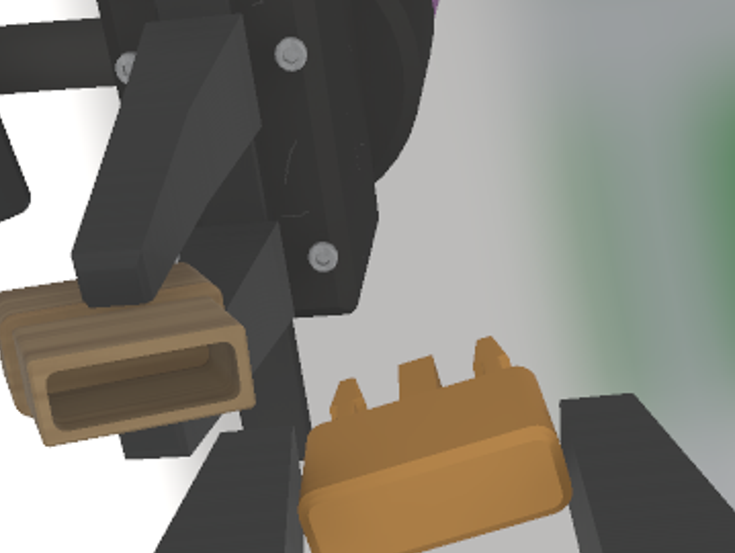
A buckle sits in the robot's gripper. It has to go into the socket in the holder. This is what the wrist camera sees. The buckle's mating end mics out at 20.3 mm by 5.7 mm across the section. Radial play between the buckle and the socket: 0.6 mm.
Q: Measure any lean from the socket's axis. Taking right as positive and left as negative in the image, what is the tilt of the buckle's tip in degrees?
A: 18°

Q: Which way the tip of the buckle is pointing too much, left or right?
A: It points too much to the right.

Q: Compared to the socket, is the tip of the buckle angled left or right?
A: Right.

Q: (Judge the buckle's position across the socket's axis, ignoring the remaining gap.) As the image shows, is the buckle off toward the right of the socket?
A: Yes

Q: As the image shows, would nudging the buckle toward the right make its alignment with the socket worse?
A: Yes

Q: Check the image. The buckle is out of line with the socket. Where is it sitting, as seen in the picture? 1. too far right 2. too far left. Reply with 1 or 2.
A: 1

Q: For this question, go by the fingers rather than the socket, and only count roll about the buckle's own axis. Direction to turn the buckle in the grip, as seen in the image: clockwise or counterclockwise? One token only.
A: clockwise

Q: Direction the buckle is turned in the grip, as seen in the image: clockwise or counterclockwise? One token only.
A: counterclockwise

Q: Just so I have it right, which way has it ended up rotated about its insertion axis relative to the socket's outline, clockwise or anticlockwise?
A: Anticlockwise

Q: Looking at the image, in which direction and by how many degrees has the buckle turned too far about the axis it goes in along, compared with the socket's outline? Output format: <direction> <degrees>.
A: counterclockwise 12

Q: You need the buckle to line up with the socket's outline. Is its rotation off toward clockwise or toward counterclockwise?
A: It's off toward counterclockwise.

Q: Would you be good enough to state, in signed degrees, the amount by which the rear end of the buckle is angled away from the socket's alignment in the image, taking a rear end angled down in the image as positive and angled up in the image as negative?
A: +2°

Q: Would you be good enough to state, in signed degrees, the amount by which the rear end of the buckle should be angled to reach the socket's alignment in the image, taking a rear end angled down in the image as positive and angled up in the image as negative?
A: -2°

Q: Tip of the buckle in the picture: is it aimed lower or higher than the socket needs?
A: higher
